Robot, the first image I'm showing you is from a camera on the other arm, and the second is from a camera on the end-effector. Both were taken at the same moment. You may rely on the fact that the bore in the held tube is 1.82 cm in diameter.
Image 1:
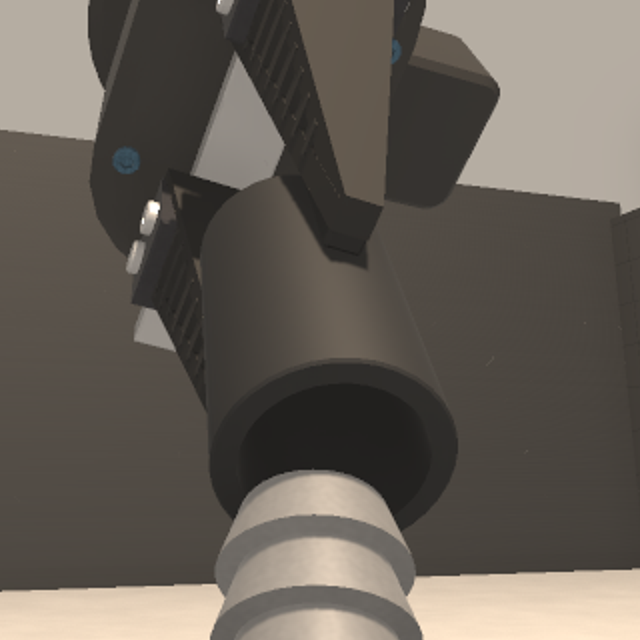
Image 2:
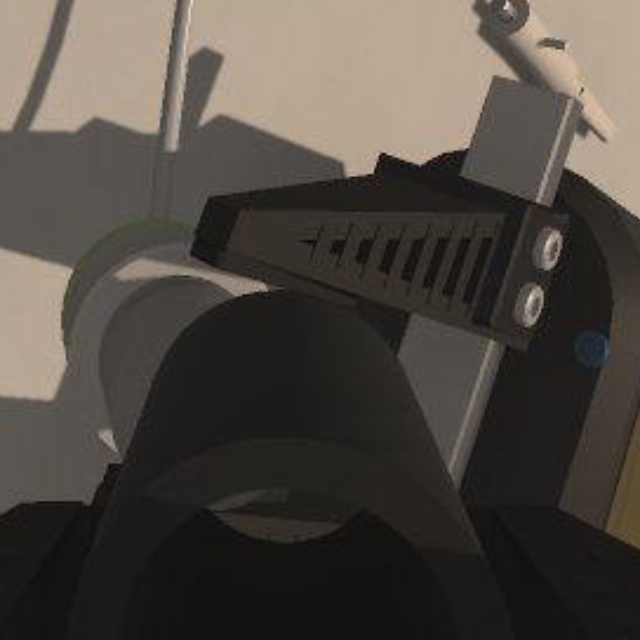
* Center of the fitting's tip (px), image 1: [313, 517]
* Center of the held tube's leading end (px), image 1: [334, 463]
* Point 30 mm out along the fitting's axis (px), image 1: [309, 303]
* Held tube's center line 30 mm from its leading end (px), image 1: [299, 295]
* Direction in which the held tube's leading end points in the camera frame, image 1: [0.07, 0.47, -0.88]
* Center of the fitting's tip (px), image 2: [216, 425]
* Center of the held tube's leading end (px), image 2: [281, 429]
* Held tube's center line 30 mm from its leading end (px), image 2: [286, 590]
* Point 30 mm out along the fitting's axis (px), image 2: [291, 560]
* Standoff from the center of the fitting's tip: 2 mm
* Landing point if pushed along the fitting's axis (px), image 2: [275, 421]
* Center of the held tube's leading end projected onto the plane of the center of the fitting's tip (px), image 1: [335, 484]

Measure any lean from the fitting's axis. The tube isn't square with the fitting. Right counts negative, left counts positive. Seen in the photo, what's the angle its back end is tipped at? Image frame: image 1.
6°

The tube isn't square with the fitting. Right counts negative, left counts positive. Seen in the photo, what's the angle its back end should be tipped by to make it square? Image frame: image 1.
-6°

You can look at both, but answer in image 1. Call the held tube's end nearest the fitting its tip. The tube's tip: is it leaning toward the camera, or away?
toward

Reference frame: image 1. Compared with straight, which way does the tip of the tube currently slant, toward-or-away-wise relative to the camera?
Toward the camera

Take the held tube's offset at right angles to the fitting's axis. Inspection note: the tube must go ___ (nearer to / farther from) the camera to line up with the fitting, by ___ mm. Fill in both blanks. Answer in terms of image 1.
Farther from, 5 mm

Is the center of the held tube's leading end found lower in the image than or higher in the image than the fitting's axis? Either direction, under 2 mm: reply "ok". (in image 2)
ok

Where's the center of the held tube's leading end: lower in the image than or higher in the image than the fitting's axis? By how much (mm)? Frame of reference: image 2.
0 mm
